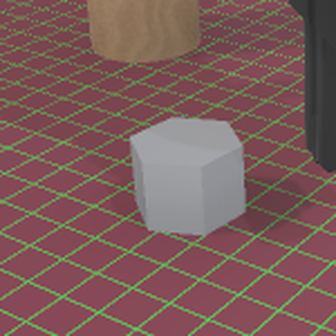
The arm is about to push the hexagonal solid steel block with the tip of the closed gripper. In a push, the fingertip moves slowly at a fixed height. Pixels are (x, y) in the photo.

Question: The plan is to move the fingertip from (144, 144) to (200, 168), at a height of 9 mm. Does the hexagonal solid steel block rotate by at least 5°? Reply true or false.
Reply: true
